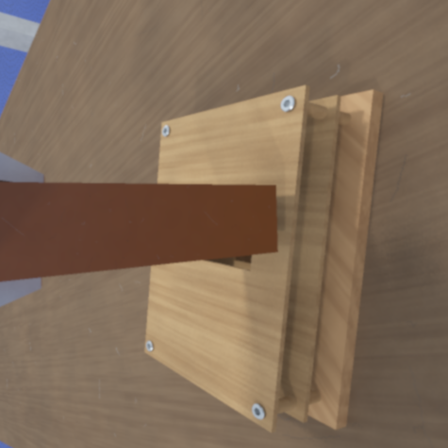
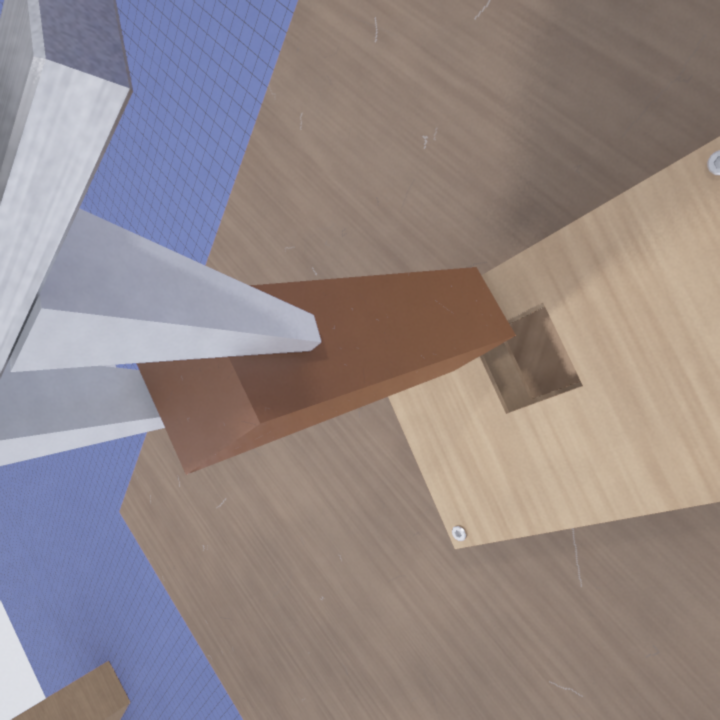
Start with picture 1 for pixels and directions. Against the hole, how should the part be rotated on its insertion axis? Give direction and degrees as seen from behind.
Clockwise 4.8°
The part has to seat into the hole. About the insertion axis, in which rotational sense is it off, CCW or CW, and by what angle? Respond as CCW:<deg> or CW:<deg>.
CCW:4.8
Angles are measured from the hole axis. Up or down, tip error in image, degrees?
Up 4.2°
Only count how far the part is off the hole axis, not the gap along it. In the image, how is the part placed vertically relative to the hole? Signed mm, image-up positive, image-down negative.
+6 mm
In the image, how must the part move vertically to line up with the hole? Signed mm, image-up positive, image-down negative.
-6 mm
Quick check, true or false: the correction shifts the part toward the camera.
False
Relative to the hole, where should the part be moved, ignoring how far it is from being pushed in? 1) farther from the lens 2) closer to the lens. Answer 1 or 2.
1
